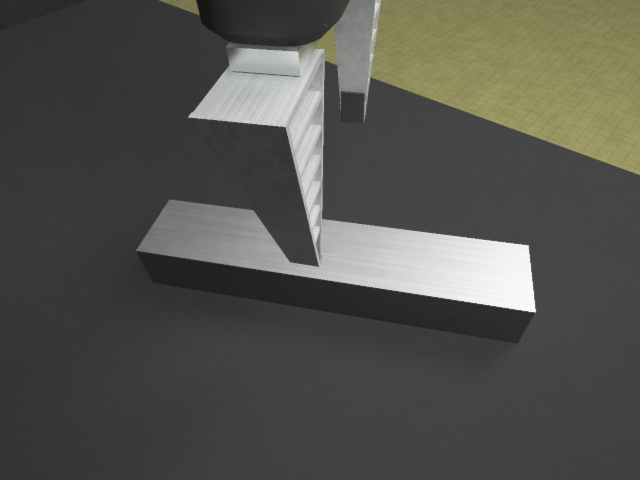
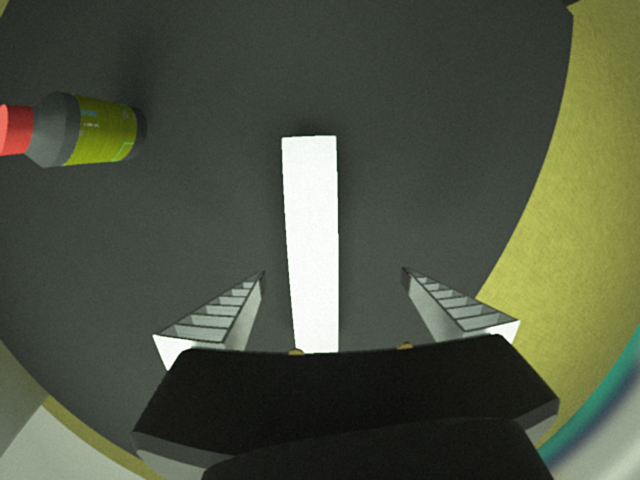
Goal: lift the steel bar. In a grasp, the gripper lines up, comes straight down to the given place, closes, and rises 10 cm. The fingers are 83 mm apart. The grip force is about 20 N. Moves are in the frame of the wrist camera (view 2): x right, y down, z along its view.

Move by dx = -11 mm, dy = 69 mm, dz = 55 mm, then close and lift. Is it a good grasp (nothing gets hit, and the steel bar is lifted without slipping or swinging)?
No

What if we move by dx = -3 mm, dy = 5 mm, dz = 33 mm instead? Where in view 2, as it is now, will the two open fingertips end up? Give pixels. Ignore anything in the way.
(271, 278) and (383, 276)

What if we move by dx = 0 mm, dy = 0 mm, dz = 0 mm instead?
(266, 278) and (400, 274)

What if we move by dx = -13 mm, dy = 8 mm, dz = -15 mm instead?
(238, 295) and (386, 292)

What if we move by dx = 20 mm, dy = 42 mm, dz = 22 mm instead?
(302, 330) and (414, 324)

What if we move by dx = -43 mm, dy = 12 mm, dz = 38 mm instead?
(224, 284) and (330, 284)

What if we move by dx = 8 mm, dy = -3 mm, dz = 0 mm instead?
(278, 274) and (412, 270)

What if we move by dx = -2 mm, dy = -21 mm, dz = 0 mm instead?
(262, 244) and (398, 241)
